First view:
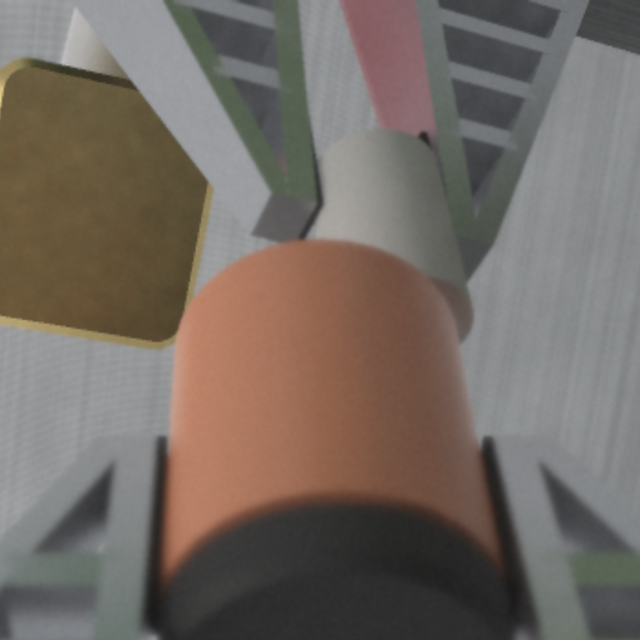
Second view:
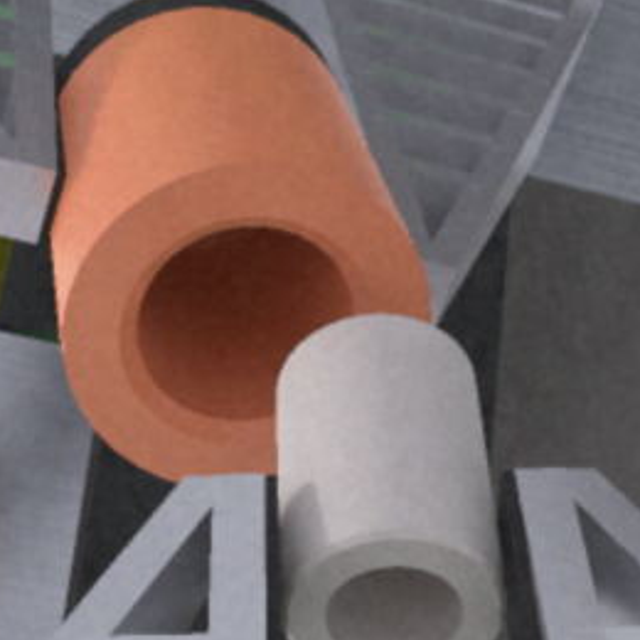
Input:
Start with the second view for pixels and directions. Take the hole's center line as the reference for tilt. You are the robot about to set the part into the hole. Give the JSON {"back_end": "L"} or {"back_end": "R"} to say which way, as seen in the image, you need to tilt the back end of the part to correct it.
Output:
{"back_end": "R"}
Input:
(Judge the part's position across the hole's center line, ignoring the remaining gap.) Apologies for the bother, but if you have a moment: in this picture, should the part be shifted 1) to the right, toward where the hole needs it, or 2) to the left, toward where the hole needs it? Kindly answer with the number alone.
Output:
2
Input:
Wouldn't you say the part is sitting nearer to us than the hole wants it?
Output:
No
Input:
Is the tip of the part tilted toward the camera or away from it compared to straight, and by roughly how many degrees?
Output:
Toward the camera, 6°
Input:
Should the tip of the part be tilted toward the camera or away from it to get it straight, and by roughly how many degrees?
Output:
Away from the camera, 6°
